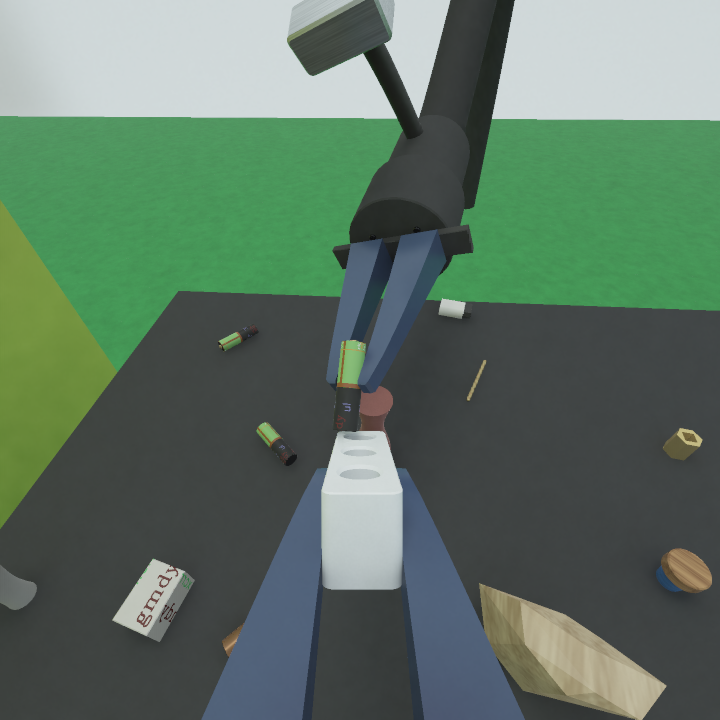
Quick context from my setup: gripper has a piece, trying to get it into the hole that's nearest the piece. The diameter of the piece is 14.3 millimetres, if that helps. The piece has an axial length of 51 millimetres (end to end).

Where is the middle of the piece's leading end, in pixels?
(344, 430)
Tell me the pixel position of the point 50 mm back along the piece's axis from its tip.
(353, 342)
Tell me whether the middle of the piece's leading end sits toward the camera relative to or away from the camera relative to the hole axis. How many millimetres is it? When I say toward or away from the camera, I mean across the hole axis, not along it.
Hard to tell from this view: probably between 1 mm toward and 10 mm away. A closer look or another angle would help.
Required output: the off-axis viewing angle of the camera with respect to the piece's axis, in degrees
86°
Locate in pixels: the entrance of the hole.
(359, 436)
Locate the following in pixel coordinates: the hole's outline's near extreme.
(360, 439)
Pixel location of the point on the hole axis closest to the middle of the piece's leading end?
(359, 431)
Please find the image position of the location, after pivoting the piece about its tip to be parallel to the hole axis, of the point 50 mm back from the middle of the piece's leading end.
(344, 341)
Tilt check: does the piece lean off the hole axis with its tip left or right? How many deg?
Left, 6°
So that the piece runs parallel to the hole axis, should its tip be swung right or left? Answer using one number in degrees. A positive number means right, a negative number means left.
+6
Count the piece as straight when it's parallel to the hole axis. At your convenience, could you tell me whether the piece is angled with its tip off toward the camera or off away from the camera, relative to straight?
Toward
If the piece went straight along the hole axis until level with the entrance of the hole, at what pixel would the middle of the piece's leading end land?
(344, 435)
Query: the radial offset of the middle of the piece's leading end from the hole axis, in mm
9 mm
